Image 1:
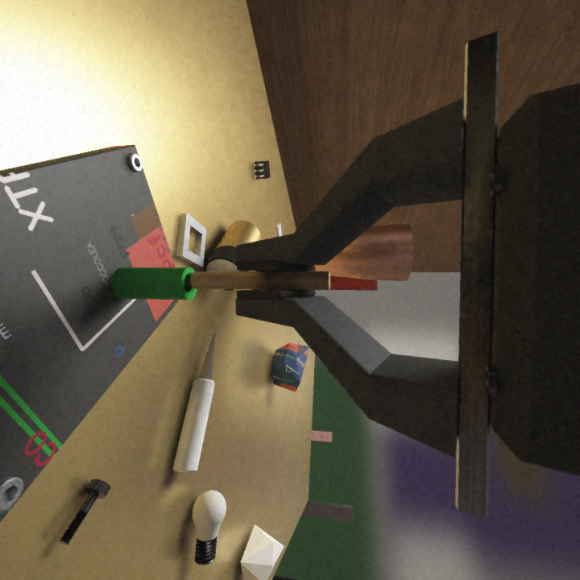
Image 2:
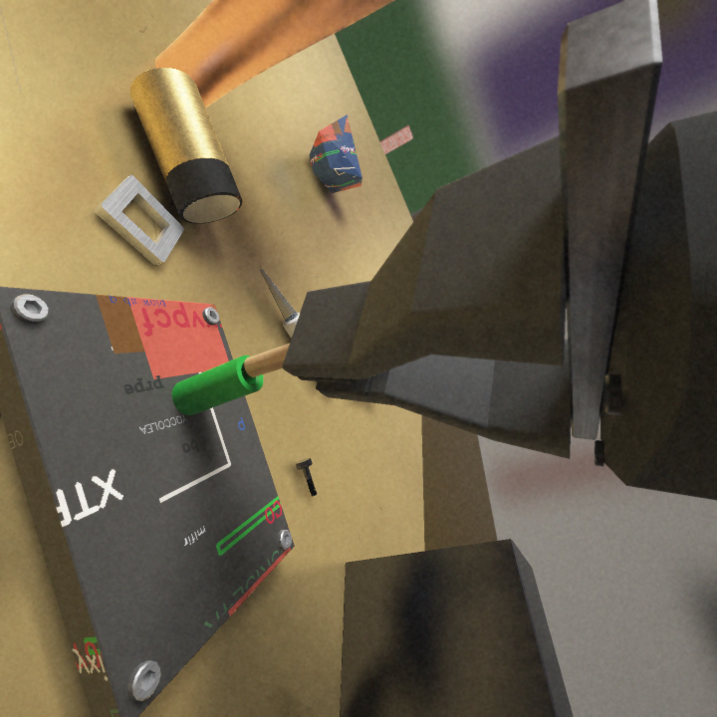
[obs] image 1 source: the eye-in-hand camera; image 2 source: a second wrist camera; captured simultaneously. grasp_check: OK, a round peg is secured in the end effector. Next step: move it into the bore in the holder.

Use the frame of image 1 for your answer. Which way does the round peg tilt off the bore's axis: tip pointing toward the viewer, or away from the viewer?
Away
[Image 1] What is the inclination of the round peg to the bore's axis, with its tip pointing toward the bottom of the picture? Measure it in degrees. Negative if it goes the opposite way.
0
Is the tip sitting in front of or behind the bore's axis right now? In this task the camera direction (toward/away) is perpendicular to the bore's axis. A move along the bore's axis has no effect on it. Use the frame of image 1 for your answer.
Behind
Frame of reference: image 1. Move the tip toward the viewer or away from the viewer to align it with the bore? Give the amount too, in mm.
Toward, 1.1 mm
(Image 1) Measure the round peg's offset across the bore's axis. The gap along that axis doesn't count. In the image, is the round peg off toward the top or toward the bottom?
Top
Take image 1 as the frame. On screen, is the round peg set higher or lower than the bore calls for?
higher
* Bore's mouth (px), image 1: [189, 283]
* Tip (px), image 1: [195, 280]
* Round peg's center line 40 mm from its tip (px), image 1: [310, 280]
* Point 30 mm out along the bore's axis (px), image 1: [276, 284]
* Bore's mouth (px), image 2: [250, 373]
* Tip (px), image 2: [251, 367]
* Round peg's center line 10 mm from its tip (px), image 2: [279, 357]
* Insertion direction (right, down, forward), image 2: [-0.88, 0.32, 0.35]
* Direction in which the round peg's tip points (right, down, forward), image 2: [-0.89, 0.27, 0.38]
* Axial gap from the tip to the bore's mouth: 1.3 mm
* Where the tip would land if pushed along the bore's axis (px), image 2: [248, 368]
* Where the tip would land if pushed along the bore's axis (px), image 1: [191, 280]
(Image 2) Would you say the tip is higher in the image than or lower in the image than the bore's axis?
Higher
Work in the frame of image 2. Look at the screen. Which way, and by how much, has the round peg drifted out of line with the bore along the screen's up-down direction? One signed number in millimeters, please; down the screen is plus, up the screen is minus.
-1.5 mm
